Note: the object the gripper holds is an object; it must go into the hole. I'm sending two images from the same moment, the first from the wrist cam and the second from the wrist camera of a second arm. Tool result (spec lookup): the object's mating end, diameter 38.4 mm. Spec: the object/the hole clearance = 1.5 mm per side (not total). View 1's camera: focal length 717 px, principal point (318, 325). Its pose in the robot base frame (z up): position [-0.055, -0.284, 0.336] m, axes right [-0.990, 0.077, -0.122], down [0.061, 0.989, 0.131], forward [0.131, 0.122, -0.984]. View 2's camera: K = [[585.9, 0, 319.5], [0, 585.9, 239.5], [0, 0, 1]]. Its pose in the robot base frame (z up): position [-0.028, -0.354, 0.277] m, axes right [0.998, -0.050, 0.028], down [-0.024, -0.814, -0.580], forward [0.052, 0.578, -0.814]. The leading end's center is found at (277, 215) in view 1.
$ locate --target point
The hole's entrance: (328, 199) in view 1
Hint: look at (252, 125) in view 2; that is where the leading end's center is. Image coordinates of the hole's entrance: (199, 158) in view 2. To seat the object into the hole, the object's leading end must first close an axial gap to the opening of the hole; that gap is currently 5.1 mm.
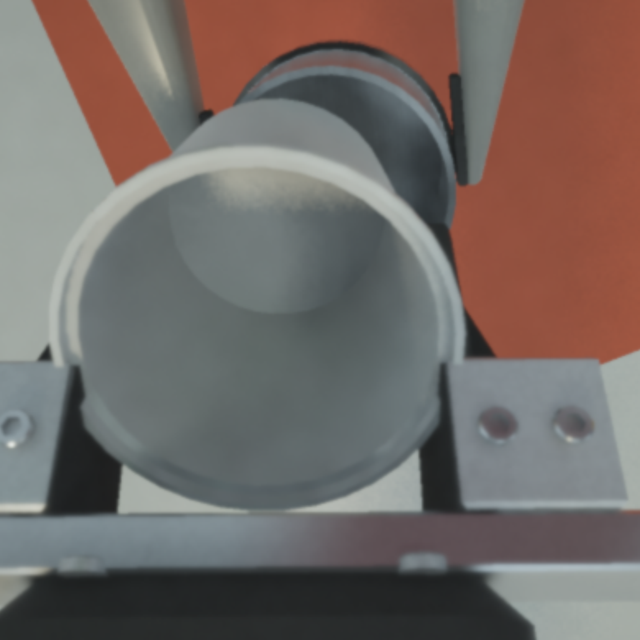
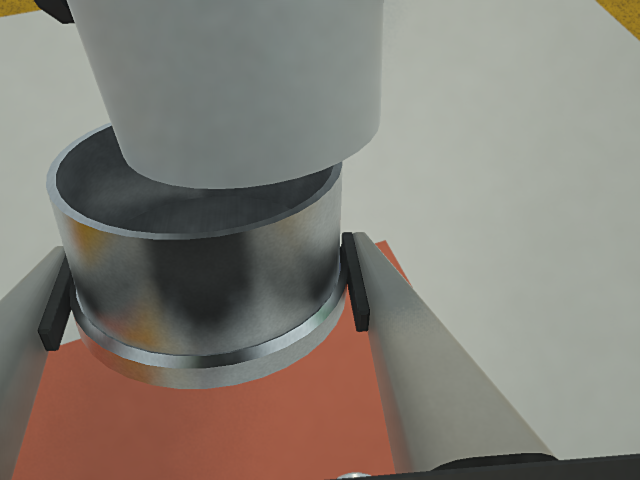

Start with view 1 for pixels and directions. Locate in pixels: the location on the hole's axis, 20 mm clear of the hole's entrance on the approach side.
(318, 239)
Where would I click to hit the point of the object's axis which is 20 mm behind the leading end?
(271, 259)
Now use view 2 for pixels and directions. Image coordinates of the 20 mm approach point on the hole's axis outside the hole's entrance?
(183, 24)
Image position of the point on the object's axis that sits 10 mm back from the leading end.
(241, 59)
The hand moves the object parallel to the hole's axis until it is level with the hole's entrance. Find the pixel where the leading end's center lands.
(254, 155)
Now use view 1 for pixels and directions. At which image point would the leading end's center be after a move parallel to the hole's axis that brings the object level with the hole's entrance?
(281, 206)
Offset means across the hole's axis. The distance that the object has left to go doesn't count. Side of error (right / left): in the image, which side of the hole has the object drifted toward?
Left
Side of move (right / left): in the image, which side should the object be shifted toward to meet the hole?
Right
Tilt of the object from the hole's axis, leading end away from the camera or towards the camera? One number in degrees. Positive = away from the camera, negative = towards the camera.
+1.7
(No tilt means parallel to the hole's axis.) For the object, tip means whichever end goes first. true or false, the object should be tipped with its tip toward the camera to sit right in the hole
true
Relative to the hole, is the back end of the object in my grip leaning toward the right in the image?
Yes
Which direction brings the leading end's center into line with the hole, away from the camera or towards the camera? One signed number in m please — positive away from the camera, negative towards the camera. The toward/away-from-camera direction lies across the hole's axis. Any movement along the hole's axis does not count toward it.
-0.0041
